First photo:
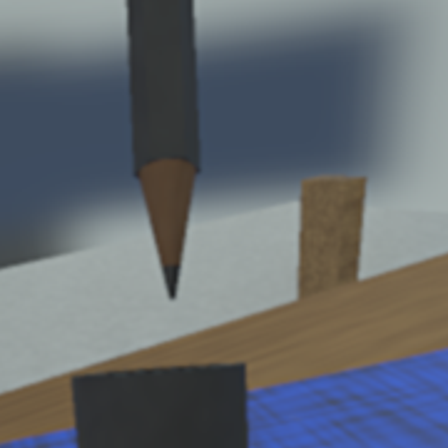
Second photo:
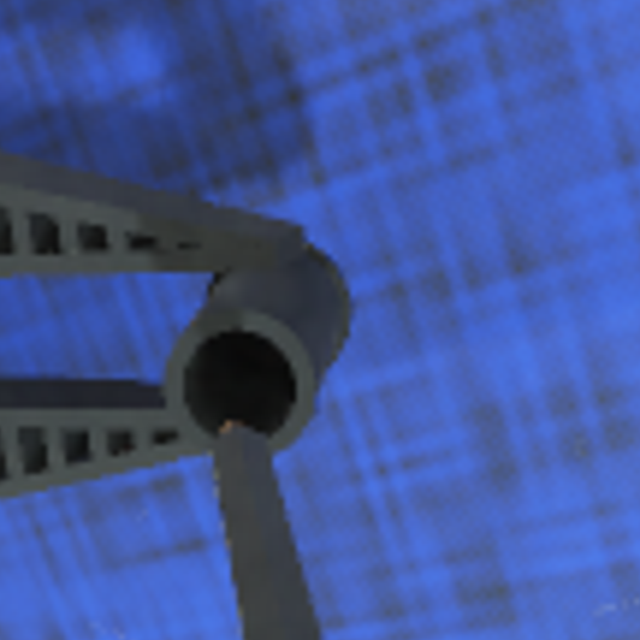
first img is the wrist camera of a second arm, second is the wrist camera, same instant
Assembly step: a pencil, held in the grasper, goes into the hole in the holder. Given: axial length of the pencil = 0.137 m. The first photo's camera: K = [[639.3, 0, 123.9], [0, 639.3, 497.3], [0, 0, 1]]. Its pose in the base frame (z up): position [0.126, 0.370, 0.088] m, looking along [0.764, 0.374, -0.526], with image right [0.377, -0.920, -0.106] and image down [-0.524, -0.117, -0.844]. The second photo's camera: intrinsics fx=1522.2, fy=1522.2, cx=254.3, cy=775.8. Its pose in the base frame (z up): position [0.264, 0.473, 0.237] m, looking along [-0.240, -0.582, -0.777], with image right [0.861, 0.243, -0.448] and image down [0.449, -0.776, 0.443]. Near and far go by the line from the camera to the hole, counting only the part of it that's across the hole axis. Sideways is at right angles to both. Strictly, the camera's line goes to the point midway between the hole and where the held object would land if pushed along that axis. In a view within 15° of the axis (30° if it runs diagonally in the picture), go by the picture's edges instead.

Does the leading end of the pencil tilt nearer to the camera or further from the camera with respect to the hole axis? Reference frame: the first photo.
nearer

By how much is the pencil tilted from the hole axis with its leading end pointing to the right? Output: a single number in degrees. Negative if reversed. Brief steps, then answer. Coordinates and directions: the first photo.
Leading end at (172, 299)
20 mm back along its center line: (164, 120)
If it were straight, that would be at (161, 103)
The difference has a component of 3.1 px to the right
At about 9.21 px/mm, that's 3.1 / 9.21 = 0.3 mm
Its tail end leans asin(0.3 / 20) = 1° that way, so its leading end points to the left
Answer: -1

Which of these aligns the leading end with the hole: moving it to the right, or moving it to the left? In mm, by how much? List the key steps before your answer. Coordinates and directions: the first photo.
Leading end at (172, 299), hole at (157, 369)
Gap along the axis ≈ 7.6 mm
Pushed straight in, it lands at (176, 367)
Its miss has a component of 18.9 px to the right
Scale that way ≈ 8.67 px/mm
Offset = 18.9 / 8.67 = 2.2 mm
Answer: 2.2 mm left
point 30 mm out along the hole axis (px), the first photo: (139, 80)
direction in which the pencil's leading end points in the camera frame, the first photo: [0.04, 1.00, 0.02]
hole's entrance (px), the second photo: (239, 388)
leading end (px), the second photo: (231, 420)
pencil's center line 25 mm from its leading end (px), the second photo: (245, 482)
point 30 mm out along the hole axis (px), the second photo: (204, 456)
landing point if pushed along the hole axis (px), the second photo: (239, 404)

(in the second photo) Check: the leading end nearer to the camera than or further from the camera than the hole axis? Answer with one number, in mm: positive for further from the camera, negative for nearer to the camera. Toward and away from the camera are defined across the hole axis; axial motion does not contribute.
1.9

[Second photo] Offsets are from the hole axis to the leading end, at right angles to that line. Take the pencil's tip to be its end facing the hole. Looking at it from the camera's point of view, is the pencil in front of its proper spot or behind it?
behind
